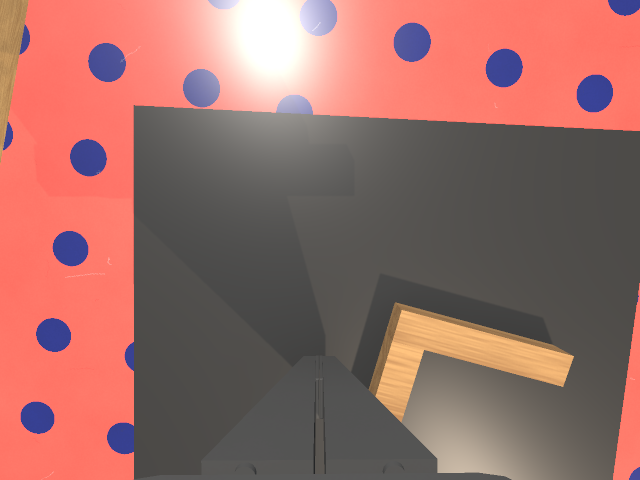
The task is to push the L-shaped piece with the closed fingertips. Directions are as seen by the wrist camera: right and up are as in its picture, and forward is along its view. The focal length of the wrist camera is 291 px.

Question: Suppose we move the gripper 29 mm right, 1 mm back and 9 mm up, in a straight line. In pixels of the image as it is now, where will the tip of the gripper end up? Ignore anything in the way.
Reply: [380, 355]

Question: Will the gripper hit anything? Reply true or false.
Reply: true

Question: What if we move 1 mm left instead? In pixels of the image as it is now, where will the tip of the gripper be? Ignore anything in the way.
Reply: [317, 372]

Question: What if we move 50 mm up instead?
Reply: [319, 267]
